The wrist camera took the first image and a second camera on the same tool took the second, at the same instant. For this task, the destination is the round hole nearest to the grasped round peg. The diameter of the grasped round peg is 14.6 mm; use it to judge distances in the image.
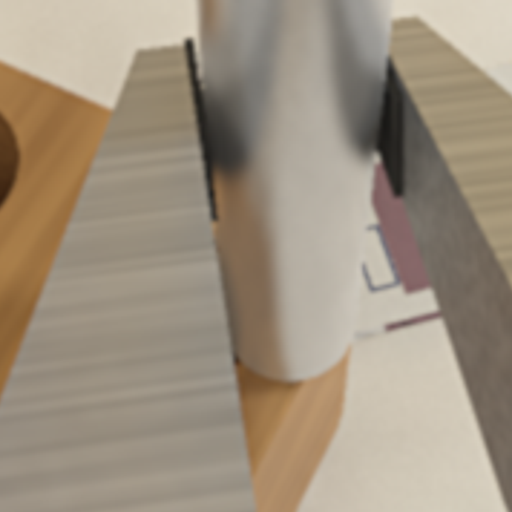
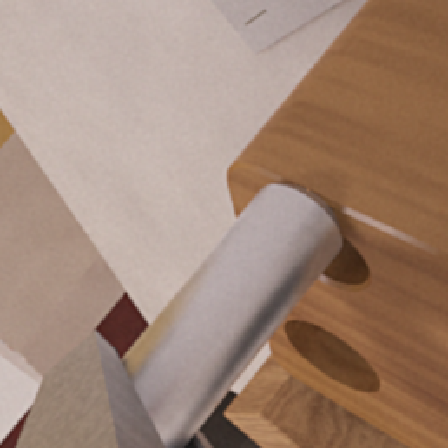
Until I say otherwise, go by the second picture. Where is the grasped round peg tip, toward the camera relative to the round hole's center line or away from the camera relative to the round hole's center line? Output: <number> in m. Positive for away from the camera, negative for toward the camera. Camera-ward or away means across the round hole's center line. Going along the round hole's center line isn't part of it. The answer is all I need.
-0.009
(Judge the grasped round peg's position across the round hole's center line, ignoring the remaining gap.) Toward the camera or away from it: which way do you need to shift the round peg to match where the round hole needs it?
Away
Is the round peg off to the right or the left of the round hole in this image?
The left
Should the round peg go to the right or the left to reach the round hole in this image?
The right
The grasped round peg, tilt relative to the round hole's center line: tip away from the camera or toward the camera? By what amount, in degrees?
0 degrees
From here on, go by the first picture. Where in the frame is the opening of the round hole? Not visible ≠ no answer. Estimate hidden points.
(201, 299)
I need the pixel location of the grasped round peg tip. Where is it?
(289, 325)
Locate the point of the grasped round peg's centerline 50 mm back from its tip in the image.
(293, 57)
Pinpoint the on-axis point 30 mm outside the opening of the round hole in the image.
(185, 159)
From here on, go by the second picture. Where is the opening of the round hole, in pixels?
(321, 253)
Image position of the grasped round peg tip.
(307, 210)
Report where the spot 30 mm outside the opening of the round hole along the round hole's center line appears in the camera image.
(204, 399)
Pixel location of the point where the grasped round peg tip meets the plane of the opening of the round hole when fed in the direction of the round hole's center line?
(308, 210)
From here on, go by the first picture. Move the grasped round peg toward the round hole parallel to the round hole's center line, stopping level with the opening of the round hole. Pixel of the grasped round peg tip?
(289, 325)
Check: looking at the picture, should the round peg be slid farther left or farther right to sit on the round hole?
Farther left
